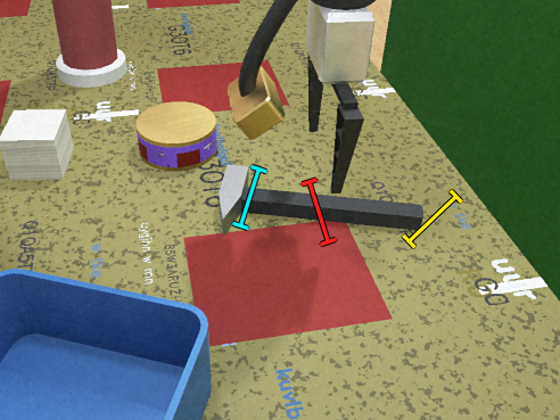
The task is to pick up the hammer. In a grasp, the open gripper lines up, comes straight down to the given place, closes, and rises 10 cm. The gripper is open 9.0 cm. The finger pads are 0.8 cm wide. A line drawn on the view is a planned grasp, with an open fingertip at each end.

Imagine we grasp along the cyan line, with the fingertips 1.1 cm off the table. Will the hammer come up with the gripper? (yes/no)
yes
